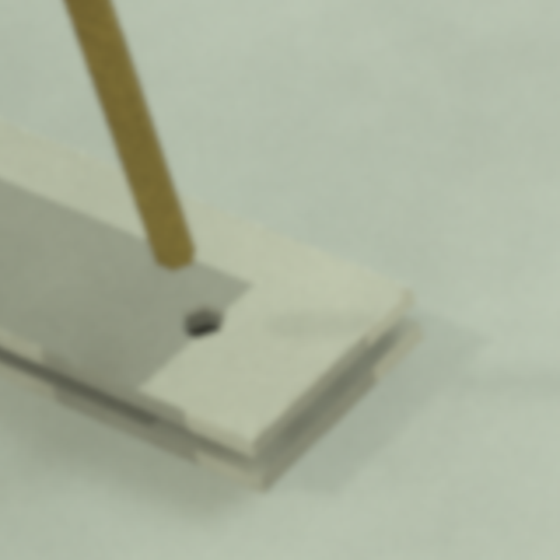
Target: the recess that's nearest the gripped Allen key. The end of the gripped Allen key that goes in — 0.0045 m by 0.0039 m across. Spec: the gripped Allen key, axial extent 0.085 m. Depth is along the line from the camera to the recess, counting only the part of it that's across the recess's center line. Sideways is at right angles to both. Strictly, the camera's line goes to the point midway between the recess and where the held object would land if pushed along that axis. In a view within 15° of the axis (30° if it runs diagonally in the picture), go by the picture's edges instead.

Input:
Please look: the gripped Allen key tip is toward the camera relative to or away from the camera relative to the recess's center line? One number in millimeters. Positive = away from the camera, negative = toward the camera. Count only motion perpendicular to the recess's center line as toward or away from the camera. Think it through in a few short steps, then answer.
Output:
Lower end at (176, 258), recess at (200, 320)
Gap along the axis ≈ 9.3 mm
Pushed straight in, it lands at (195, 325)
Its miss has a component of 3.0 px toward the camera
Scale that way ≈ 6.04 px/mm
Offset = 3.0 / 6.04 = 0.5 mm
Final answer: -0.5
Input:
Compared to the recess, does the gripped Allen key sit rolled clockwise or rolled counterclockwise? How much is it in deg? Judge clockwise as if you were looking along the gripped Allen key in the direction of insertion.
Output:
Can't tell exactly from this view: probably between 26 degrees clockwise and 5 degrees counterclockwise. I'd look again from closer, or from another side.
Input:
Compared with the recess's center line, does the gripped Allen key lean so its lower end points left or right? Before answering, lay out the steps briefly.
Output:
Lower end at (176, 258)
30 mm back along its center line: (96, 26)
If it were straight, that would be at (109, 19)
The difference has a component of 14.2 px left
At about 10.62 px/mm, that's 14.2 / 10.62 = 1.3 mm
Its upper end leans asin(1.3 / 30) = 2° that way, so its lower end points right
Final answer: right
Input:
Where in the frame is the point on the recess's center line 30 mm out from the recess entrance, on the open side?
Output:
(137, 94)
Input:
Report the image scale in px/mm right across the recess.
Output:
9.4
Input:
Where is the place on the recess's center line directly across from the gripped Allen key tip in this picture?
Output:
(182, 254)
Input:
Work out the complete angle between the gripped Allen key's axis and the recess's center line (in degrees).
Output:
3 degrees
